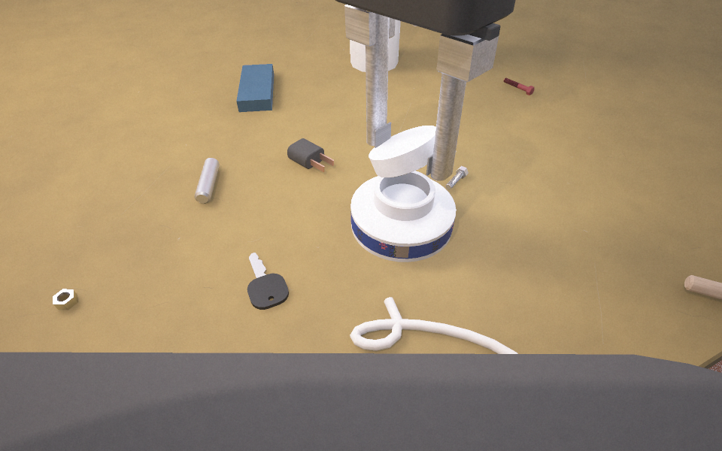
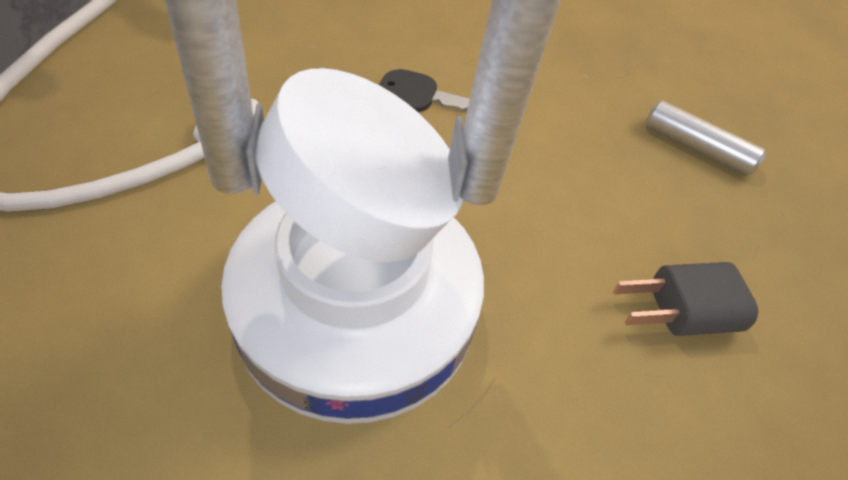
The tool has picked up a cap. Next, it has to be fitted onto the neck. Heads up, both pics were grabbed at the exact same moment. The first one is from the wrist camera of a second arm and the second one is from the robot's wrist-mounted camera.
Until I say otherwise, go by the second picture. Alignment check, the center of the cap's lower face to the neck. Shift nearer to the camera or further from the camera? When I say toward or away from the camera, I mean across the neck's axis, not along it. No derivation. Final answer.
further
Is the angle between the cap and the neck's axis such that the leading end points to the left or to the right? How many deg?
left, 29 degrees
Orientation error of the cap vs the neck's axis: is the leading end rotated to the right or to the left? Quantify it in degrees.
left, 29 degrees
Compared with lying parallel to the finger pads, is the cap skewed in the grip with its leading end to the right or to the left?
left
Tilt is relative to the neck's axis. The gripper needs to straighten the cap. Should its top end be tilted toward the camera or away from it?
toward
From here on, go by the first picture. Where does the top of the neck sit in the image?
(404, 187)
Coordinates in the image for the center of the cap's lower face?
(409, 159)
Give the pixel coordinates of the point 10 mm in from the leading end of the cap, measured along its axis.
(404, 147)
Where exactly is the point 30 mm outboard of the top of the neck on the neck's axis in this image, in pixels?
(407, 155)
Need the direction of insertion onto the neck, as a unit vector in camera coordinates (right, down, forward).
[0.00, 0.71, 0.71]
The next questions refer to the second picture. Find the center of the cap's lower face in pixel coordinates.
(351, 180)
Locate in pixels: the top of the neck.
(355, 236)
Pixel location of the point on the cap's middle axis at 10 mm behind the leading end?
(369, 154)
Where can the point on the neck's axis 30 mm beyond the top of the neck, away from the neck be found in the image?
(353, 164)
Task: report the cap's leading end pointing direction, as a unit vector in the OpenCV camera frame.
[-0.54, 0.59, 0.60]
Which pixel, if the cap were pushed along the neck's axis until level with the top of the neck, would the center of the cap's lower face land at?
(352, 240)
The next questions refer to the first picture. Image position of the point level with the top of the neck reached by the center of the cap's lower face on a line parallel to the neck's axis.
(406, 186)
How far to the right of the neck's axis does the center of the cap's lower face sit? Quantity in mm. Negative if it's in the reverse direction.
1.4
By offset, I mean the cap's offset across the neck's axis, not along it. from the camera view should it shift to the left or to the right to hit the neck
to the left
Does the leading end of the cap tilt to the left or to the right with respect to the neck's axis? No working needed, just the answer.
right
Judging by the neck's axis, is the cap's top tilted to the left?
yes
